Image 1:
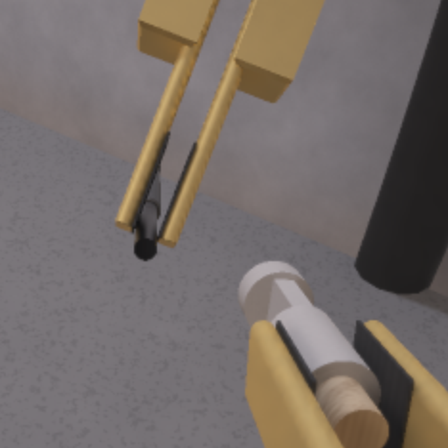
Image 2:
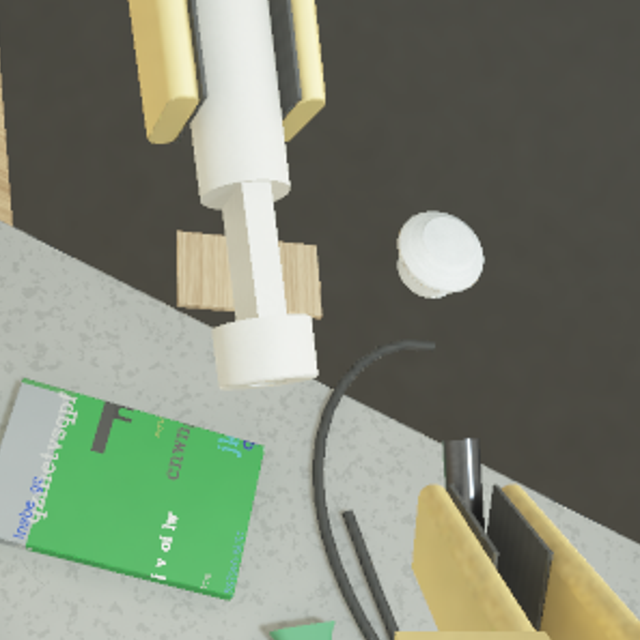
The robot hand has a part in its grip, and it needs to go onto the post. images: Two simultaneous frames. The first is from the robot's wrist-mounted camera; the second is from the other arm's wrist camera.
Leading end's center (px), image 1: (270, 292)
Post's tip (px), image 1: (145, 249)
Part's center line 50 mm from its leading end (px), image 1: (337, 397)
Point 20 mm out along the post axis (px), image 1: (144, 276)
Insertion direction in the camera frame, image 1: [0.05, -0.41, 0.91]
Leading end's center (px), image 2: (268, 383)
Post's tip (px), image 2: (460, 440)
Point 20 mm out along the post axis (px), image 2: (451, 302)
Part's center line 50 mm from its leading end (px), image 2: (222, 13)
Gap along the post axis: 0.0103 m
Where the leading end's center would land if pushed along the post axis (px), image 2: (274, 455)
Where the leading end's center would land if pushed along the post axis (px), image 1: (264, 277)

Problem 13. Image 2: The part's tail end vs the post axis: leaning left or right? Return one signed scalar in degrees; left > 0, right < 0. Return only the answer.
2

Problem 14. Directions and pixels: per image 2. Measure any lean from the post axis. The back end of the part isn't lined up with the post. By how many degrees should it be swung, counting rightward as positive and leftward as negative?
+2°

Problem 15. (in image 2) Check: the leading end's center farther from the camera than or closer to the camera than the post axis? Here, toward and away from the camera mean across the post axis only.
Closer

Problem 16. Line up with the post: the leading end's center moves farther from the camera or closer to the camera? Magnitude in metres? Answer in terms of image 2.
Farther, 0.0073 m

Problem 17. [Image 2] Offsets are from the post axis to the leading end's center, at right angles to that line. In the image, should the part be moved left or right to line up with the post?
Right

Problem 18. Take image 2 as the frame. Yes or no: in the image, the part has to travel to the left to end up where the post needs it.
No

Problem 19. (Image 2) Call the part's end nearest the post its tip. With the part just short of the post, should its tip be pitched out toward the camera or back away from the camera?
Out toward the camera
